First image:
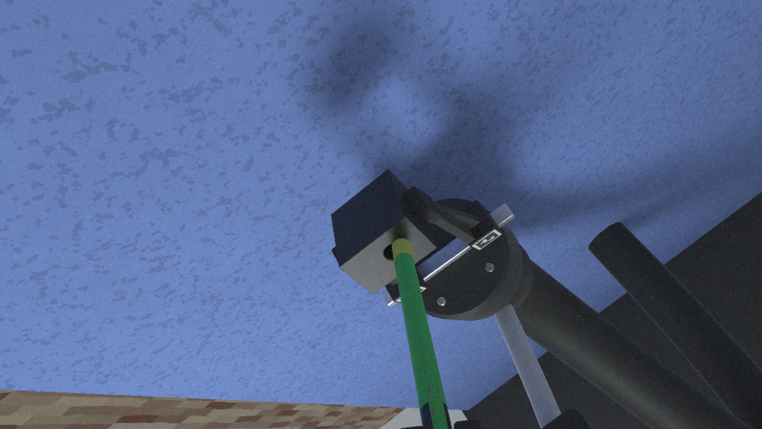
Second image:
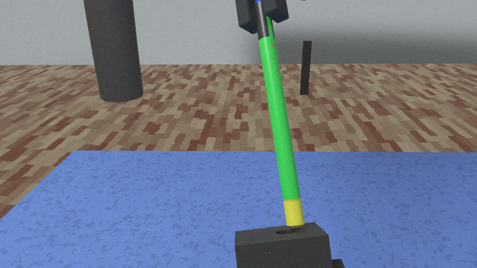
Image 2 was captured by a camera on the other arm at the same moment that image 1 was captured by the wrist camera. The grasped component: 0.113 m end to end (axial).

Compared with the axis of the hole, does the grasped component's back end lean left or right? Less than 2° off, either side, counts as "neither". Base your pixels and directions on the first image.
left

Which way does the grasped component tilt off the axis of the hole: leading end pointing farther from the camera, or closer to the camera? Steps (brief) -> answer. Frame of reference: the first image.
Leading end at (400, 244)
50 mm back along its center line: (417, 329)
If it were straight, that would be at (430, 337)
The difference has a component of 10.2 px closer to the camera
At about 2.15 px/mm, that's 10.2 / 2.15 = 4.7 mm
Its back end leans asin(4.7 / 50) = 5° that way, so its leading end points farther from the camera
Final answer: farther

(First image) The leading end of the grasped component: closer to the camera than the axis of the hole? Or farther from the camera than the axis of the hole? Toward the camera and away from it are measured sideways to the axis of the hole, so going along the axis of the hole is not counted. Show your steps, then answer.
The first image: leading end at (400, 244), hole at (393, 252)
The second image: leading end at (296, 226), hole at (285, 231)
Let g be the gap along the axis, d the offset away from the first image's camera, and s the offset to the right in the first image
s ≈ 3.6 mm
In the first image it looks -1.9 mm out along the axis: 0.63 g + 0.78 d - 0.01 s = -1.9
In the second image it looks 1.3 mm out along the axis: 0.97 g - 0.22 d - 0.07 s = 1.3
Solving: g = 0.9 mm, d = -3.1 mm
Final answer: closer

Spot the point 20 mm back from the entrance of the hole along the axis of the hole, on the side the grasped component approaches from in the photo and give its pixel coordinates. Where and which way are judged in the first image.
(403, 284)

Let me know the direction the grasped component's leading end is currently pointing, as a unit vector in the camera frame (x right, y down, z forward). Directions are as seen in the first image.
[-0.09, -0.48, 0.87]

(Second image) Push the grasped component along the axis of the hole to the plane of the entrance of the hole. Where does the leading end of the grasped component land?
(296, 229)

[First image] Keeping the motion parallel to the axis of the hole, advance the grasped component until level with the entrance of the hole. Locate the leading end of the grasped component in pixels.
(400, 243)
